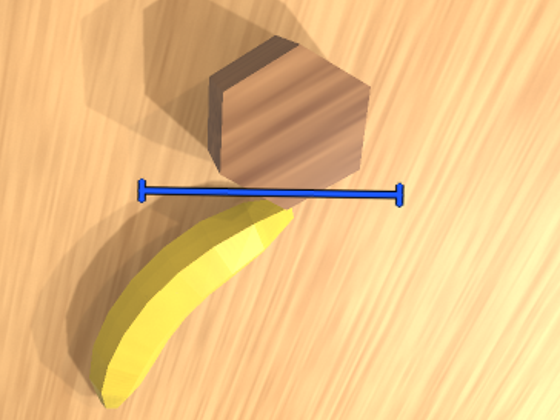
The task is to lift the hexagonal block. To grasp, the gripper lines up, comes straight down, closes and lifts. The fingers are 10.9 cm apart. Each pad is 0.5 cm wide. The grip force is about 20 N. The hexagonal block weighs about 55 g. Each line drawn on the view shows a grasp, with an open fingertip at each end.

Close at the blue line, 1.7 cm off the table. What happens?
It slips out as the fingers close.
